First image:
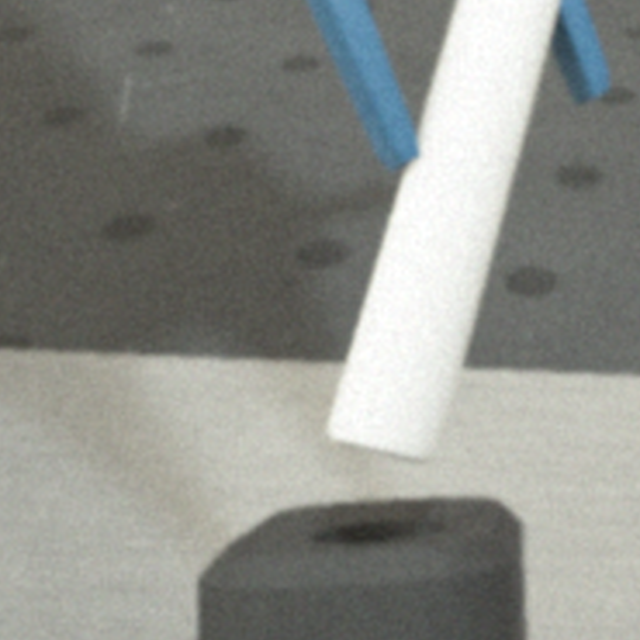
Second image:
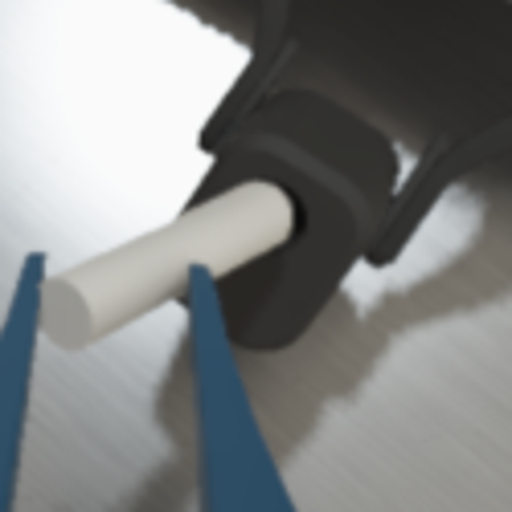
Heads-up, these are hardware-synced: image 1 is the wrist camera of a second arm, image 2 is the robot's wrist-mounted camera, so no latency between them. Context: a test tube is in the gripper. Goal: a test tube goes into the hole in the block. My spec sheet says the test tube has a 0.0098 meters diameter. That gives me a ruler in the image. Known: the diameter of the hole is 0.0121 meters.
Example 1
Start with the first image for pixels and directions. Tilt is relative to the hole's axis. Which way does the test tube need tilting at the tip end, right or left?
Right
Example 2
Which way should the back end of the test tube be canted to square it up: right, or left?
It should be canted left.
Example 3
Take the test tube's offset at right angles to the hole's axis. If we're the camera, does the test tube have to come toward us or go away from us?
away from us
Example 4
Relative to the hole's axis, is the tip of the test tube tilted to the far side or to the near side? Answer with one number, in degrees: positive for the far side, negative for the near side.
-8
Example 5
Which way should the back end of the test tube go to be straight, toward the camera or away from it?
Toward the camera, by 8°.
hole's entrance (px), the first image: (379, 531)
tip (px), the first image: (380, 451)
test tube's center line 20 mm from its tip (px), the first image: (443, 230)
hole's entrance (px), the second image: (267, 216)
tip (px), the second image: (265, 211)
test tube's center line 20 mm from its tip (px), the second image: (184, 252)
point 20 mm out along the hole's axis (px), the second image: (233, 264)
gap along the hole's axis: 7.1 mm
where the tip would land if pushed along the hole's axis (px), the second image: (276, 196)
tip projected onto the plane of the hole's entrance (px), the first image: (381, 538)
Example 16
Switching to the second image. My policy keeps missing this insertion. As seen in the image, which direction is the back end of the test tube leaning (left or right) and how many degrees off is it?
Left, 19 degrees
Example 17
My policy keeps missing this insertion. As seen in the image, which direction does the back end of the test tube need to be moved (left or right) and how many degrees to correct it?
Right, 19 degrees
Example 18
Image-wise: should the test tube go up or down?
Down
